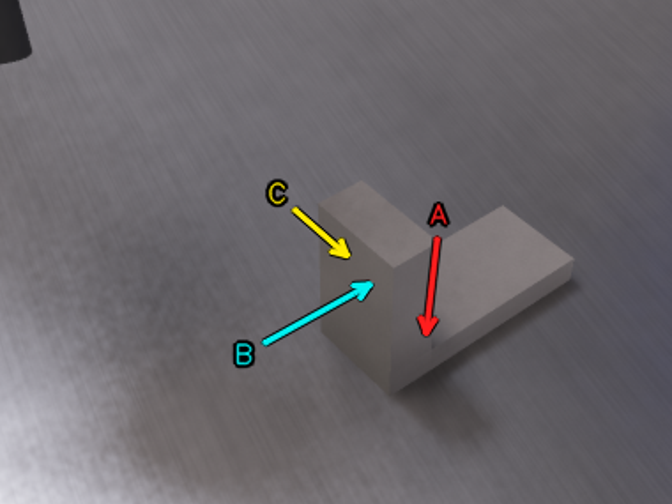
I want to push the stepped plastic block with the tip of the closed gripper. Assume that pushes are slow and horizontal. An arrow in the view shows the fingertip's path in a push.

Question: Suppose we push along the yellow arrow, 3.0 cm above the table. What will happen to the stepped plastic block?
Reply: It slides, and turns counterclockwise by about 15° (seen from above).
